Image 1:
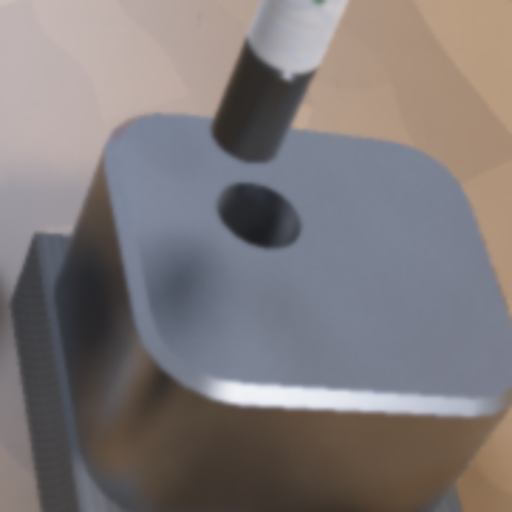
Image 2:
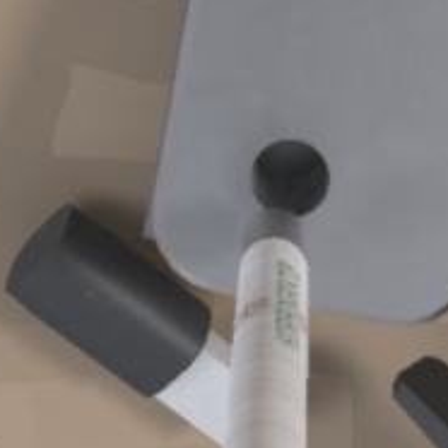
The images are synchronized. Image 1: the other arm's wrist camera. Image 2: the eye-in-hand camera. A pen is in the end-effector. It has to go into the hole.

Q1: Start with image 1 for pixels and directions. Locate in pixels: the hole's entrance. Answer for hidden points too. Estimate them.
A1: (259, 215)
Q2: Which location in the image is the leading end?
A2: (243, 142)
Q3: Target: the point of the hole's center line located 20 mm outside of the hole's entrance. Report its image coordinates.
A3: (320, 90)
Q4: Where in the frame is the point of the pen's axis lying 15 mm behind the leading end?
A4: (286, 41)
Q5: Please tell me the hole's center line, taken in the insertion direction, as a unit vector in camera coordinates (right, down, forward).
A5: [-0.36, 0.57, 0.74]
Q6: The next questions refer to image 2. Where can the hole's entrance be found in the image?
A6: (290, 178)
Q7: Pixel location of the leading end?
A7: (275, 237)
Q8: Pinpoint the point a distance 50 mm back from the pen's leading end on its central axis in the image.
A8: (268, 365)
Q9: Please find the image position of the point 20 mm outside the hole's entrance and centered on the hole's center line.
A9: (288, 216)
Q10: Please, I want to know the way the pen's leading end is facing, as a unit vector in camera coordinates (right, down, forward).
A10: [-0.01, -0.42, 0.91]
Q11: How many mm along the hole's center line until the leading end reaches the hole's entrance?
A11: 10.3 mm
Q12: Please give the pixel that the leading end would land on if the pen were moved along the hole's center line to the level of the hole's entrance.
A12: (276, 217)
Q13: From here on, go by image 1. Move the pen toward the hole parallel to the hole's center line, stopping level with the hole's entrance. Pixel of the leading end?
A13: (214, 206)
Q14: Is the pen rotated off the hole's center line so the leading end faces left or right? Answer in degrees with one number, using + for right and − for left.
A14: 1.1
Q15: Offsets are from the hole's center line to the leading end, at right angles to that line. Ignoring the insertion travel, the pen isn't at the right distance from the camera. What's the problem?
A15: It's too close to the camera.
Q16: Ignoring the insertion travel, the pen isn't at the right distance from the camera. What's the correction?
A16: Move it farther from the camera.
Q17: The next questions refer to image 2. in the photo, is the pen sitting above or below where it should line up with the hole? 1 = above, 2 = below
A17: 2
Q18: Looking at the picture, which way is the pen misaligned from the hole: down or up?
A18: Down
